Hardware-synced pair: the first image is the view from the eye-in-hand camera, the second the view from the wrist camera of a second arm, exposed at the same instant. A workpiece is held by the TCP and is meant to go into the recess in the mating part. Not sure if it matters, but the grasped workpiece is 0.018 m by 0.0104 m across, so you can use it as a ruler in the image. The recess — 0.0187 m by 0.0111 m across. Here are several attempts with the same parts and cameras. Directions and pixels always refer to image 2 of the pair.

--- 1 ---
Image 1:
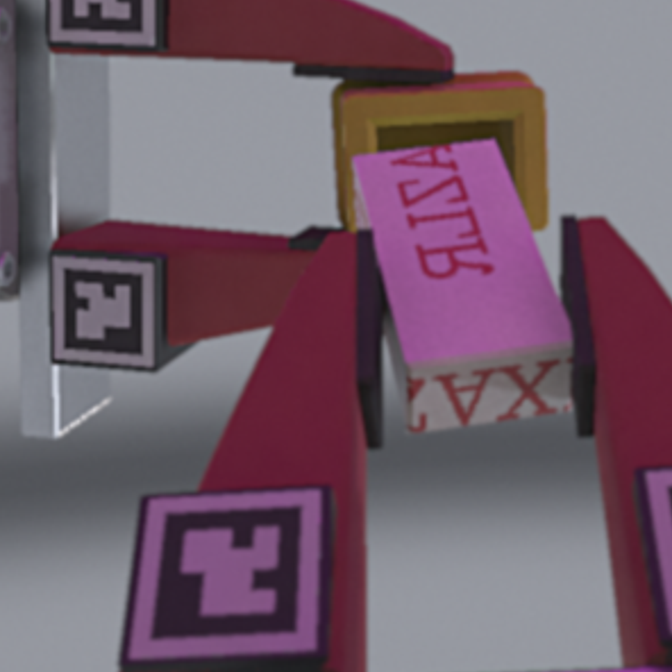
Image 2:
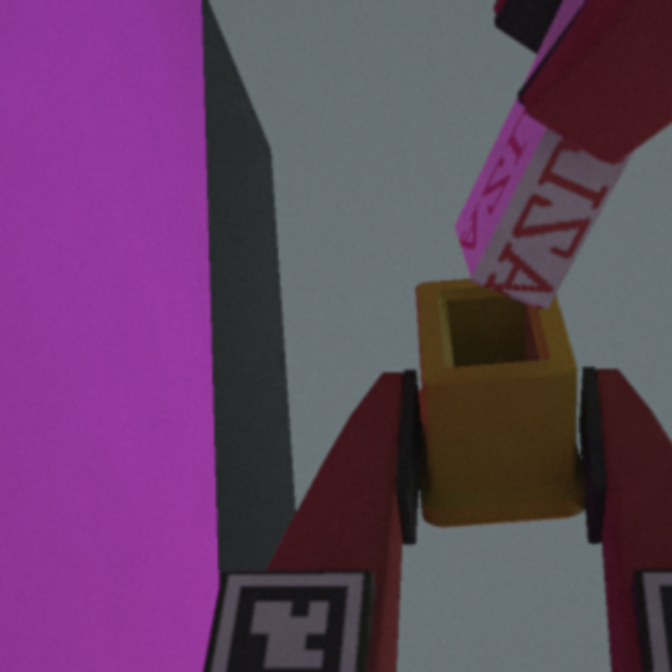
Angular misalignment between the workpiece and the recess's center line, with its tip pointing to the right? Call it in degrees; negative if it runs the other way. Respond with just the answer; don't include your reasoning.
-28
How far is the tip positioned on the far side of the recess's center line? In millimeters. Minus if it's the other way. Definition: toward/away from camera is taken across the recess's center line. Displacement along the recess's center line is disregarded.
-3.9
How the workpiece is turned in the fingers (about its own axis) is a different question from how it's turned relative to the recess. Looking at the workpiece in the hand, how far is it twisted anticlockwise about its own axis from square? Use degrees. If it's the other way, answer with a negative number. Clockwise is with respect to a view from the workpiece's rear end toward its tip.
-3
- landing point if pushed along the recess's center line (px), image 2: [499, 337]
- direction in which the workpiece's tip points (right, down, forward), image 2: [-0.41, 0.80, 0.43]
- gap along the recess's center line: 10.0 mm

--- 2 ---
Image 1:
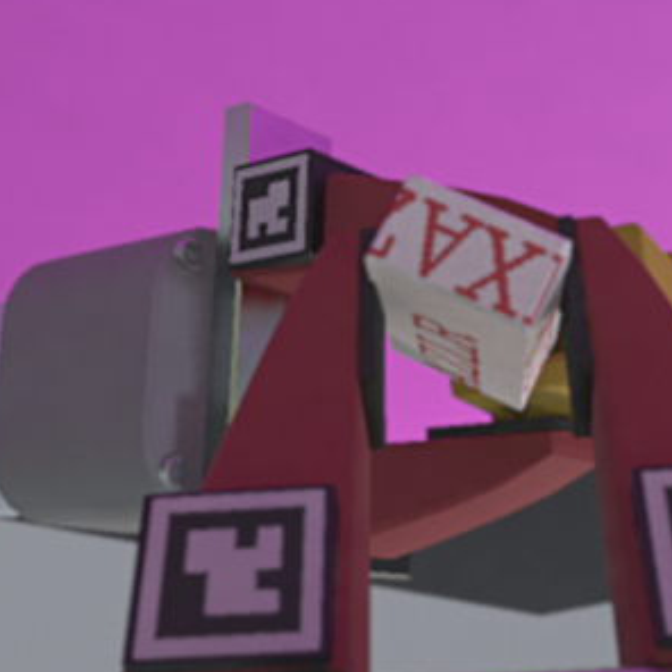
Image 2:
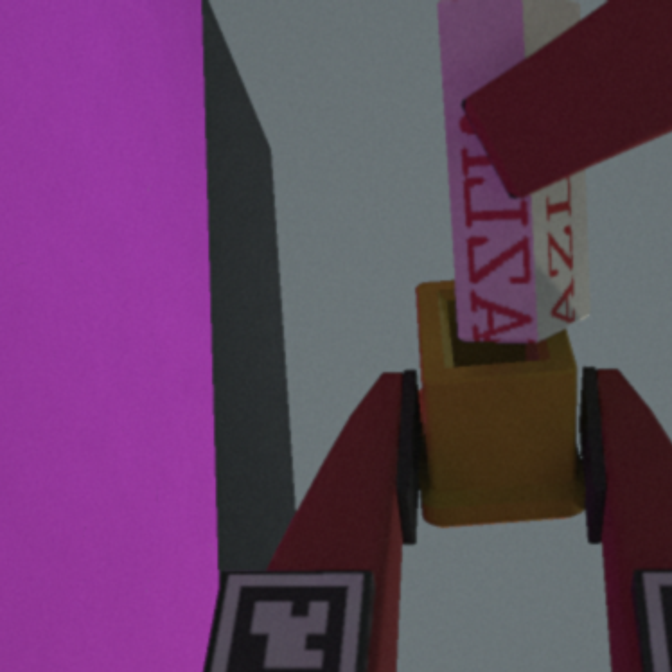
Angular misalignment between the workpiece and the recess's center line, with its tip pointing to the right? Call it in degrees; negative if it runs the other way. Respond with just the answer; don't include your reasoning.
1
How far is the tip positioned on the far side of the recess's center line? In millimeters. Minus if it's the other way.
-8.2
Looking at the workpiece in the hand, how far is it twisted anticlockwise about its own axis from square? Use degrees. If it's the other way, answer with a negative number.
-29
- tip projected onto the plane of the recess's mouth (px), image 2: [527, 353]
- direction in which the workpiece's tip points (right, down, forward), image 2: [0.07, 0.96, 0.25]
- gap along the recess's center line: 3.6 mm

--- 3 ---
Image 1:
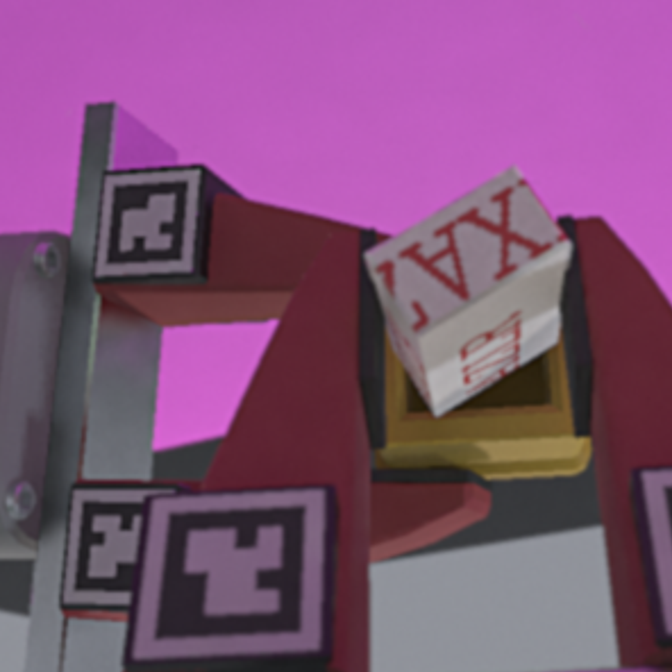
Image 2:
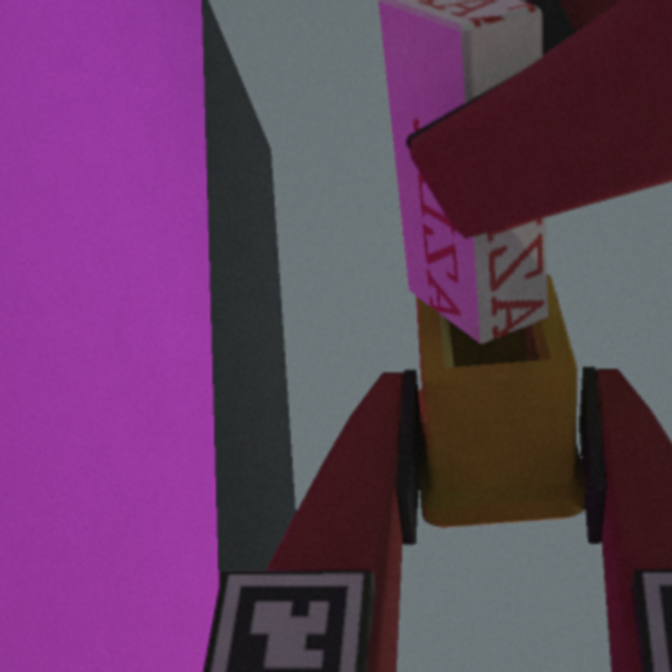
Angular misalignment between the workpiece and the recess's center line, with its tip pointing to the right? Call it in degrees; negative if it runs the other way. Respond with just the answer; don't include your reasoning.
1
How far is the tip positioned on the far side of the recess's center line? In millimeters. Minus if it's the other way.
-0.2
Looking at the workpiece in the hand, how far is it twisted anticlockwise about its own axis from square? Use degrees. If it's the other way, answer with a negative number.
29
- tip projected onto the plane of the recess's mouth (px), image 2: [477, 324]
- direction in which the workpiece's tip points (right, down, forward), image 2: [0.09, 0.81, 0.58]
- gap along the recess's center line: 2.7 mm
